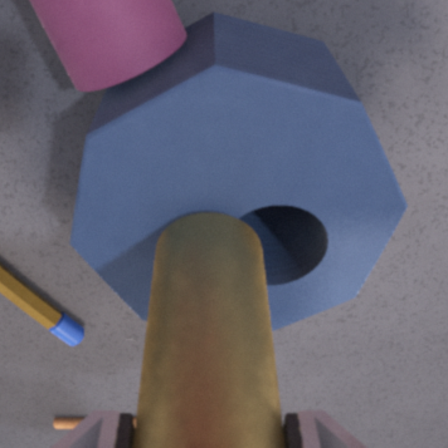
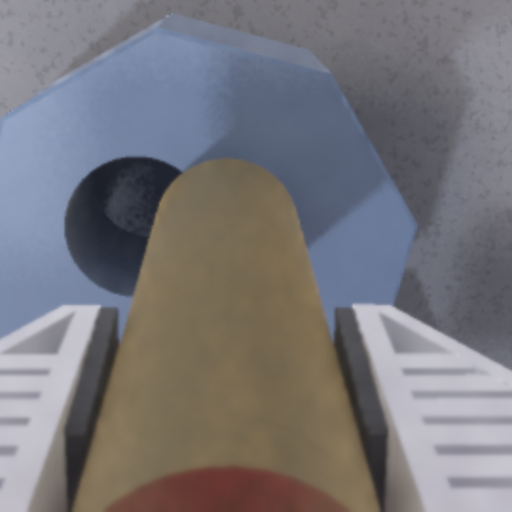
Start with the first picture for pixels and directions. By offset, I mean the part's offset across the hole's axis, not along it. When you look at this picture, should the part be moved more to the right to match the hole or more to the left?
right

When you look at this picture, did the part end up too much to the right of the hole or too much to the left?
left

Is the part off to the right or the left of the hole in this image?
The left
